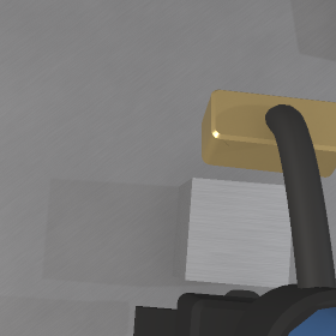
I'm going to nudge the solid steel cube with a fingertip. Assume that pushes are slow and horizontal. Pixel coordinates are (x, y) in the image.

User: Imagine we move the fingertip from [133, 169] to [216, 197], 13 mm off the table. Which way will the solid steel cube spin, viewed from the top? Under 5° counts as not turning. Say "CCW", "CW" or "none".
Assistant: CW
